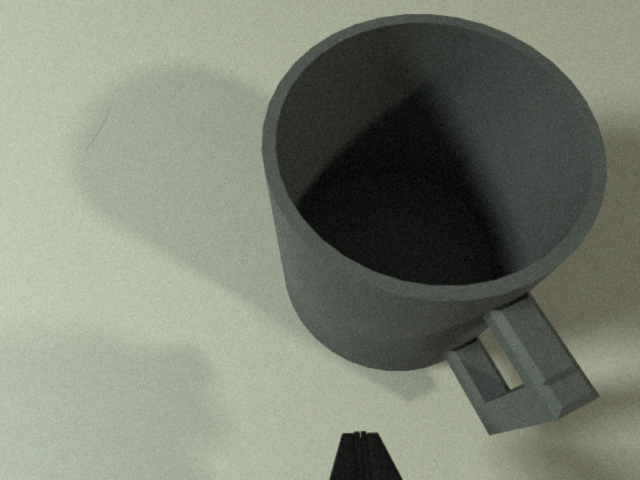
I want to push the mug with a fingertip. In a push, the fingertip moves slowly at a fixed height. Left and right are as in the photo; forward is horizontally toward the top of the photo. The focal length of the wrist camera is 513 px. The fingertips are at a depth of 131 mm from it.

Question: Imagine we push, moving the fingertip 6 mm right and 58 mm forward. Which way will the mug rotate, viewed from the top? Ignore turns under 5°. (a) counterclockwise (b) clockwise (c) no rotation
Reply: b

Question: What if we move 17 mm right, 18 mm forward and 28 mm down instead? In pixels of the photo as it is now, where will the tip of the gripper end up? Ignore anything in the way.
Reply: (405, 390)

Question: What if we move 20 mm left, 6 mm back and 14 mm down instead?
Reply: (284, 473)

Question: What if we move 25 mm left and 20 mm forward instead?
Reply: (264, 366)
